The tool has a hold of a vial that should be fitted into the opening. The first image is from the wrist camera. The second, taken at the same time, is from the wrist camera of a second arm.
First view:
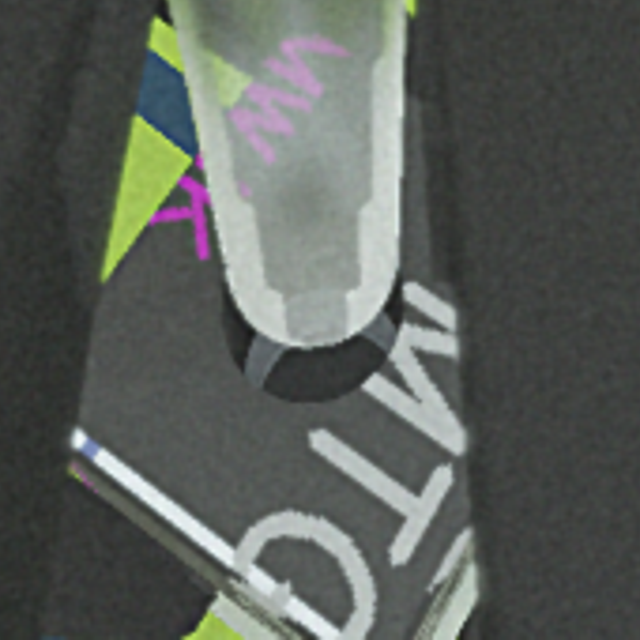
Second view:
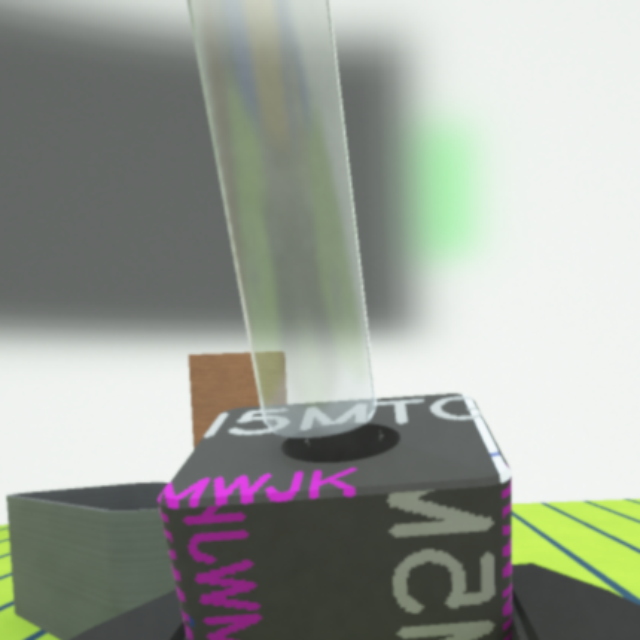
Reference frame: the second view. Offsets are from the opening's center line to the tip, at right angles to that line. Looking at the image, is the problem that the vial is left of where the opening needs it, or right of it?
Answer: It's left of it.
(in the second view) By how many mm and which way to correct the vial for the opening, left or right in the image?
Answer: 2 mm right
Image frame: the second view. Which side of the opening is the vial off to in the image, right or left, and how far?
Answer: Left, 2 mm
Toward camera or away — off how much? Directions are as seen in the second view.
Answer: 1 mm toward the camera.
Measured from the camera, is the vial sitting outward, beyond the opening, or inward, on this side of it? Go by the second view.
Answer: Inward
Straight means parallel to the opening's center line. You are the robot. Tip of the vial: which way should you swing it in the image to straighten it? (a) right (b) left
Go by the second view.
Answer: b
